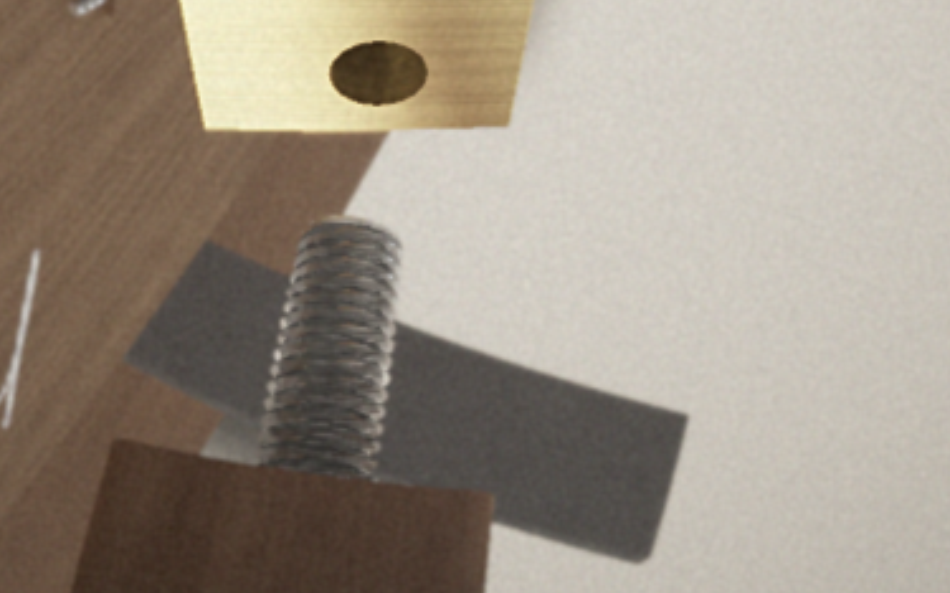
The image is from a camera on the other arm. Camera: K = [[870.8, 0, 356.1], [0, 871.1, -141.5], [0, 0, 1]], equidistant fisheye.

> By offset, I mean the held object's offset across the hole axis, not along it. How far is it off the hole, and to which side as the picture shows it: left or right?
2.2 mm to the left
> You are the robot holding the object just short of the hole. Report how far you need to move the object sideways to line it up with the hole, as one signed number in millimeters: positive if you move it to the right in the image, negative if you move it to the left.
+2.2 mm
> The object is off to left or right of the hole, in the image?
Left
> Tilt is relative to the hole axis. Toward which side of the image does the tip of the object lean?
Right
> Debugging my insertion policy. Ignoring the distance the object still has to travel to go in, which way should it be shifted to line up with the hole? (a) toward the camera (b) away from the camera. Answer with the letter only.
a
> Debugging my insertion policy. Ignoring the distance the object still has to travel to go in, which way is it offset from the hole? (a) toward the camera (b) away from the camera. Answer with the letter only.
b
